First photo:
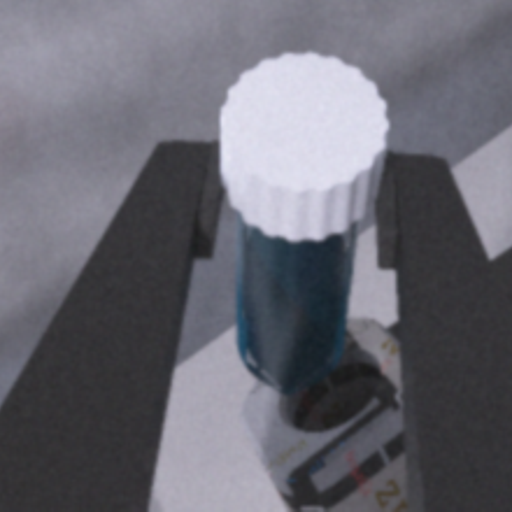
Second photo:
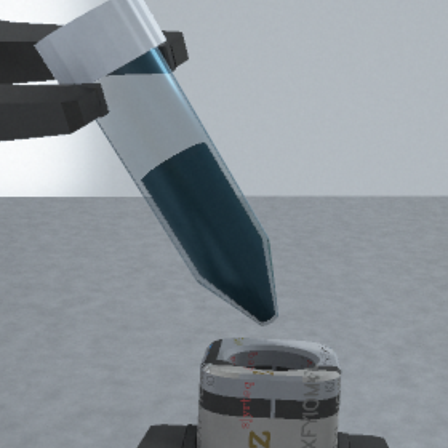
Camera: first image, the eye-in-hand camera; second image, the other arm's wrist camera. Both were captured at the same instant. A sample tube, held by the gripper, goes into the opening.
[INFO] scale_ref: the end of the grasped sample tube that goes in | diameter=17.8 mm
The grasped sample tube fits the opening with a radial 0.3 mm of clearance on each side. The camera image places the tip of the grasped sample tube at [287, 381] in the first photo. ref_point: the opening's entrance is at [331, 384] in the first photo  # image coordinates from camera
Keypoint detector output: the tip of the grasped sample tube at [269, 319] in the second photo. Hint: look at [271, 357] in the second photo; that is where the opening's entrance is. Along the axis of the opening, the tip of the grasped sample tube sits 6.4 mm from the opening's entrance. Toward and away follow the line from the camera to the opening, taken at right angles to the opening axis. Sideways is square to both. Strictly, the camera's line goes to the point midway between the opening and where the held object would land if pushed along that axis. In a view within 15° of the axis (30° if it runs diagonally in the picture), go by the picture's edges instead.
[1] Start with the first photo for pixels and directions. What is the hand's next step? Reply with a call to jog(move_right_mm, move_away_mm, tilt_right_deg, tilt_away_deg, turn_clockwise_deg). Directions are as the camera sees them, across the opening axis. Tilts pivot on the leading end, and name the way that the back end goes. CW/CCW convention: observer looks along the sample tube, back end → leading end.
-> jog(6.3, 1.5, -14, 31, 0)
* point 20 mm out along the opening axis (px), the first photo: [286, 294]
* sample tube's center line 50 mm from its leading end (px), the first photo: [298, 214]
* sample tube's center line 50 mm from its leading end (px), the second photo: [147, 118]
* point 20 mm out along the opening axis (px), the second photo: [276, 261]
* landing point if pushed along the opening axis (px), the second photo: [267, 348]
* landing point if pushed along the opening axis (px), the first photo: [302, 410]

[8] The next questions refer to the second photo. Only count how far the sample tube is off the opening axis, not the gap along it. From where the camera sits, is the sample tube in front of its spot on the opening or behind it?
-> behind

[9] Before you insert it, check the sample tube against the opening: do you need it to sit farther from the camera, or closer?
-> Closer
